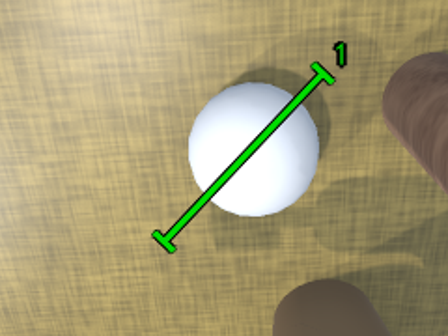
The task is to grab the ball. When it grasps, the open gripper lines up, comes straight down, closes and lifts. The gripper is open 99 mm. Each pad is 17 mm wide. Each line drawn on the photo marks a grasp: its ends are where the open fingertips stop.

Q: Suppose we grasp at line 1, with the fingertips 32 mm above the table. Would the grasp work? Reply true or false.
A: true
